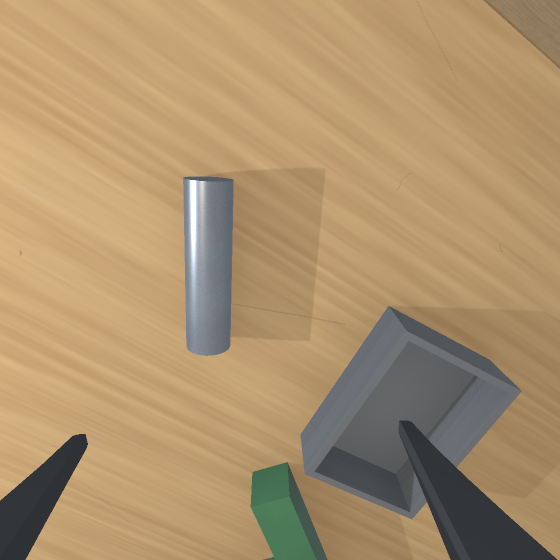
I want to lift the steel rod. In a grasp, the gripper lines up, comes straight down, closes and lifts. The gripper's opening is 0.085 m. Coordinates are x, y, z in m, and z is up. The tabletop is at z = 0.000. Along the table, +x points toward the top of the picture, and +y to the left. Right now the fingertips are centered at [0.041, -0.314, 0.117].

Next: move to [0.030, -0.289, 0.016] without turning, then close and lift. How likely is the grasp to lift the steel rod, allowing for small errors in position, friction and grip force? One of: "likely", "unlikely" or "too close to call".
too close to call
